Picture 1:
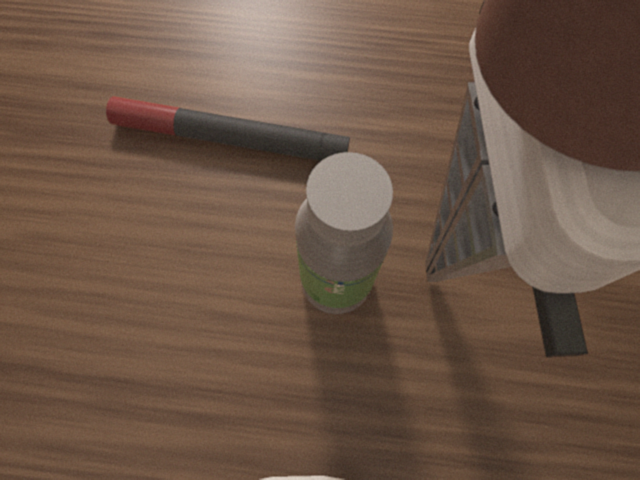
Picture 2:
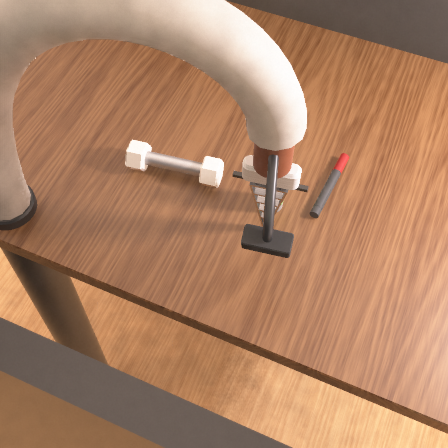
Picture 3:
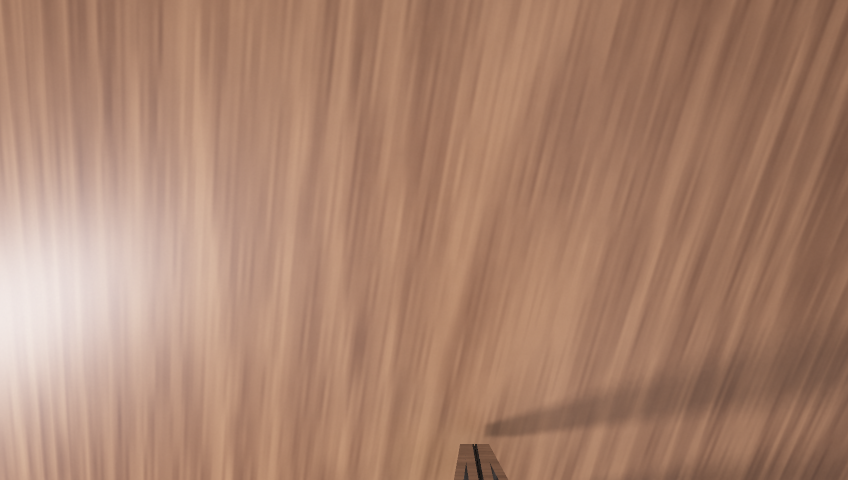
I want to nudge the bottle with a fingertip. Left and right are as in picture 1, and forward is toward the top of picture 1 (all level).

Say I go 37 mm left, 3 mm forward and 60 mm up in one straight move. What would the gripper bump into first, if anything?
The bottle
